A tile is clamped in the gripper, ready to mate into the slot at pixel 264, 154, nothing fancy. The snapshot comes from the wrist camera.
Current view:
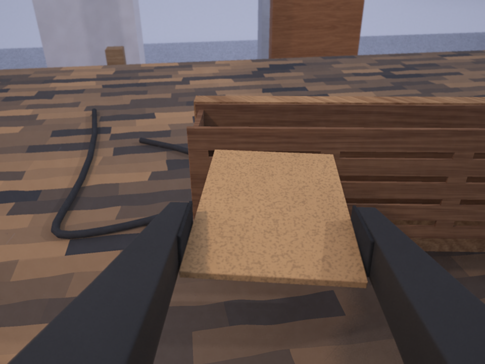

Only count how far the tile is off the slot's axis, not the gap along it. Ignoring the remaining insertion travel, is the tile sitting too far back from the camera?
No.
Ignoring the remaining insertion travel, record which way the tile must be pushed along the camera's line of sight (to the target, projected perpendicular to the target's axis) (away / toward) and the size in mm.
Away, 7.2 mm
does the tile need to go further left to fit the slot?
yes
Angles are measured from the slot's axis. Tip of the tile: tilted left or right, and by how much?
Right by 2°
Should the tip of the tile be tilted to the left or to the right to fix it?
The tip should be tilted to the left.
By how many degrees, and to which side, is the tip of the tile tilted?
2° to the right
